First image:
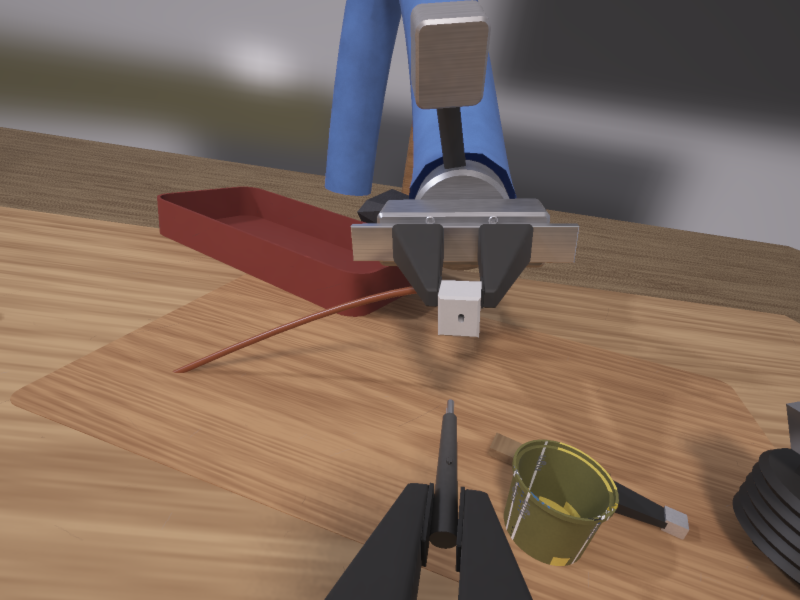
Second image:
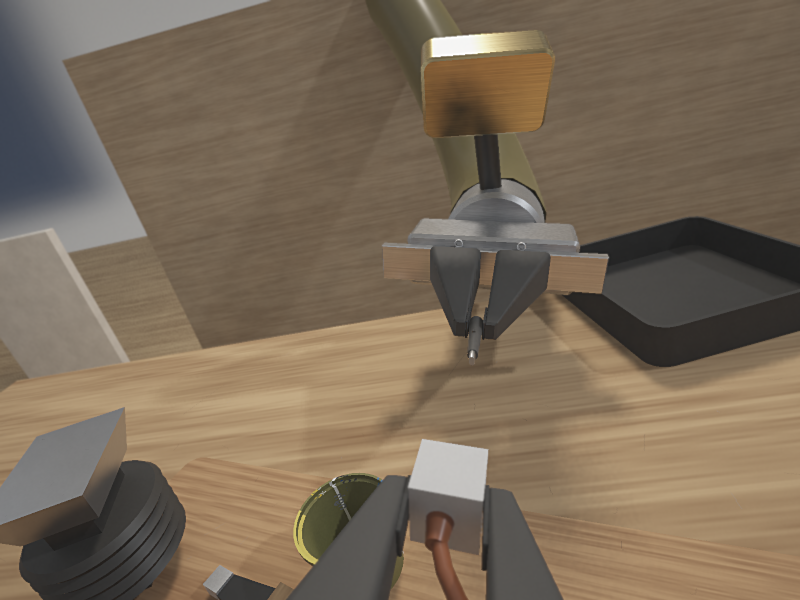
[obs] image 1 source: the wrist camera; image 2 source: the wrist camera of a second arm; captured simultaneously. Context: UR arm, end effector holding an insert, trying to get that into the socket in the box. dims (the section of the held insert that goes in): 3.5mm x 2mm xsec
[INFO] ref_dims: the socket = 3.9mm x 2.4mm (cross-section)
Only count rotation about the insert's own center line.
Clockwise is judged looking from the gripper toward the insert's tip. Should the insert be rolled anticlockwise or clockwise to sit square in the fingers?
Anticlockwise
